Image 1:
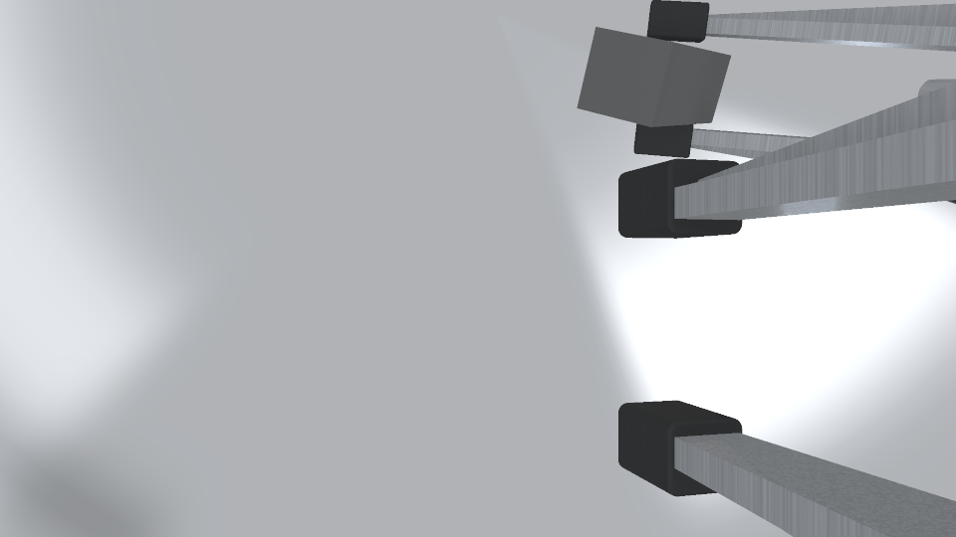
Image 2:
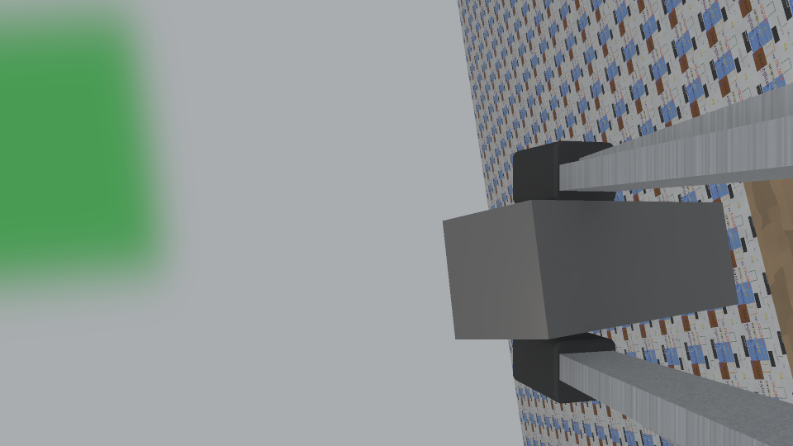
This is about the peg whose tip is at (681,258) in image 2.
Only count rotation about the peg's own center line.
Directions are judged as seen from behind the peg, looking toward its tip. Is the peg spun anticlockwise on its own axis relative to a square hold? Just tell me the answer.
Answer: yes
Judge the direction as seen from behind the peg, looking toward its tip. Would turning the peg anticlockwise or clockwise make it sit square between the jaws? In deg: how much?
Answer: 8.6° clockwise
